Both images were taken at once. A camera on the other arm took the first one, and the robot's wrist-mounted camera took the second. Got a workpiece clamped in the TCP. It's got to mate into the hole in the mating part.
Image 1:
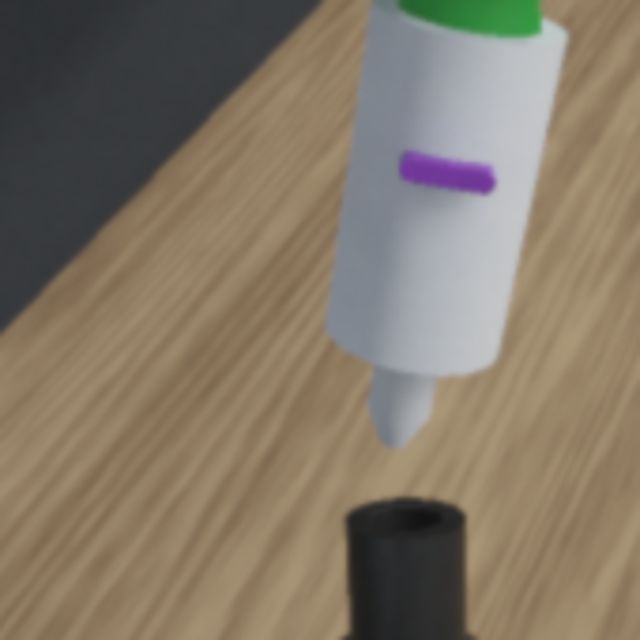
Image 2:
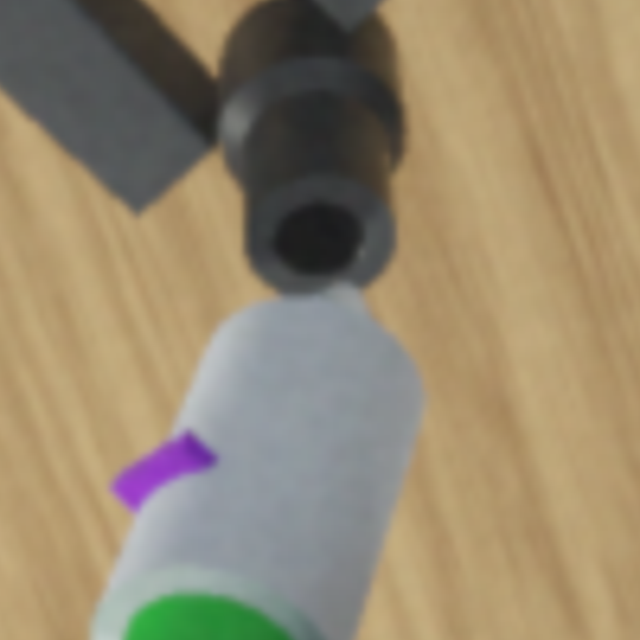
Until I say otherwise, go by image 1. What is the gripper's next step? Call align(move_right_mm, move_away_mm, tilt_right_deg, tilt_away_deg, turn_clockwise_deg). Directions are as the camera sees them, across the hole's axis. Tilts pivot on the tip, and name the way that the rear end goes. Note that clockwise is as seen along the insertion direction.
align(1.0, -1.0, -10, 11, 0)
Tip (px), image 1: x=392, y=441
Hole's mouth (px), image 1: x=405, y=517
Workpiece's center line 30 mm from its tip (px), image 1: x=459, y=73
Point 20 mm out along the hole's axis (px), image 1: x=401, y=278
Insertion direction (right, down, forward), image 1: [0.02, 0.92, 0.38]
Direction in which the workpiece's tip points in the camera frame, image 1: [-0.16, 0.83, 0.54]
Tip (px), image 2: x=345, y=298
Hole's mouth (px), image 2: x=320, y=240
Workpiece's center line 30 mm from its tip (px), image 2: x=231, y=614
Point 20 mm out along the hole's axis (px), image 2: x=332, y=434
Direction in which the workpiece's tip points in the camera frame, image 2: [0.28, -0.63, 0.72]
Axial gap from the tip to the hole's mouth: 6 mm
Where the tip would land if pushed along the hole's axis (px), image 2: x=341, y=241
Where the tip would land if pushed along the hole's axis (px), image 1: x=394, y=513

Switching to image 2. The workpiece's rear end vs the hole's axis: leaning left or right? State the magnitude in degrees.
Left, 15°

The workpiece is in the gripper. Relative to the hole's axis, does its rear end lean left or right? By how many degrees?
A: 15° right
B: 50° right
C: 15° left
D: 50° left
C
